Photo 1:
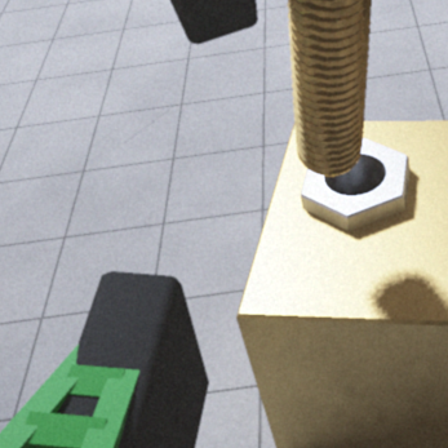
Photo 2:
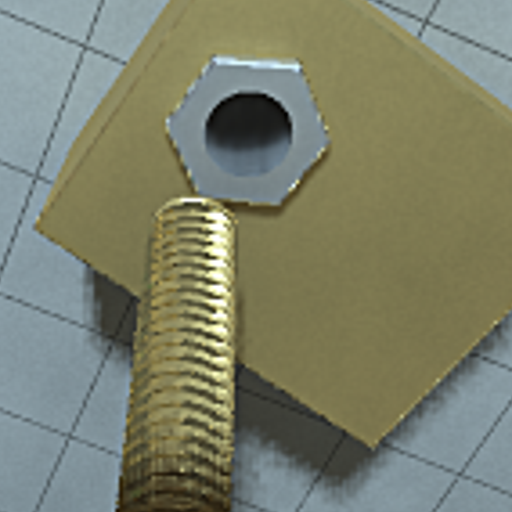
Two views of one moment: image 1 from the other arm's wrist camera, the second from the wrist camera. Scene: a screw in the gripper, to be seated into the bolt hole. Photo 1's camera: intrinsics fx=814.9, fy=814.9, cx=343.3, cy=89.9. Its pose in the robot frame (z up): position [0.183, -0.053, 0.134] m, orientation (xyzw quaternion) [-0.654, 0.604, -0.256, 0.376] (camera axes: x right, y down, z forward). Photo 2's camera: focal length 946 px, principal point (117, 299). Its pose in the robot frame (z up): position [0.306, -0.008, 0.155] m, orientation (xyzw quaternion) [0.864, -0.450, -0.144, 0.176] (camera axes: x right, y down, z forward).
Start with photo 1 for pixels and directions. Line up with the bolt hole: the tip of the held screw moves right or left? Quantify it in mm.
3.4 mm right

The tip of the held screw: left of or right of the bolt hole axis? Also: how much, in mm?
3.4 mm left

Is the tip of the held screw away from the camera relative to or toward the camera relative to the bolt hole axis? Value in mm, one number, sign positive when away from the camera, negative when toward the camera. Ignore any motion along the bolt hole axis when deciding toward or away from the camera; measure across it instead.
-8.6

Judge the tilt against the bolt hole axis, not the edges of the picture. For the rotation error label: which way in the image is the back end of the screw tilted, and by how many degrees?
Right, 5°

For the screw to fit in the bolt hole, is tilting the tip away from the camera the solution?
No

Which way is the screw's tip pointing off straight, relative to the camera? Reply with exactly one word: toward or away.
away
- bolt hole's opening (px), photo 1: (355, 174)
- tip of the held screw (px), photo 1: (329, 149)
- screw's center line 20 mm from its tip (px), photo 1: (329, 67)
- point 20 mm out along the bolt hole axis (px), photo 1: (340, 77)
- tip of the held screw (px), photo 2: (193, 228)
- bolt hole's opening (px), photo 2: (248, 135)
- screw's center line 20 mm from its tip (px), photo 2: (183, 365)
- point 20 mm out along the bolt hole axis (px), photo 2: (254, 190)
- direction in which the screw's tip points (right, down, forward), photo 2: [0.10, -0.71, 0.70]
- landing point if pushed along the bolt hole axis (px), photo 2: (195, 188)
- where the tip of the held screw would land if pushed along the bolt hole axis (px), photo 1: (340, 213)

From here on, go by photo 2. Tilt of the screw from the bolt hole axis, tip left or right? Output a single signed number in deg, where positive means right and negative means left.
2

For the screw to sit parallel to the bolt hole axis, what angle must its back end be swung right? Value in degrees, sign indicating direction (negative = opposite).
2

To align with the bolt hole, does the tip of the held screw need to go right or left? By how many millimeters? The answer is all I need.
6.6 mm right
